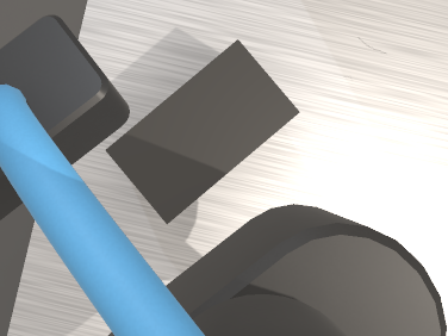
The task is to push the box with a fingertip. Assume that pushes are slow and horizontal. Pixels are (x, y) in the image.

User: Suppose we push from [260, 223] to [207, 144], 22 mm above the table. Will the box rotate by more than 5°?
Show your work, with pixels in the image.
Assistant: In the image, it goes mostly up.
The center of mass is at [199, 132].
The push's line passes through the center of mass.
Pushing up, through the center of mass, slides it with almost no turn.
Answer: No.
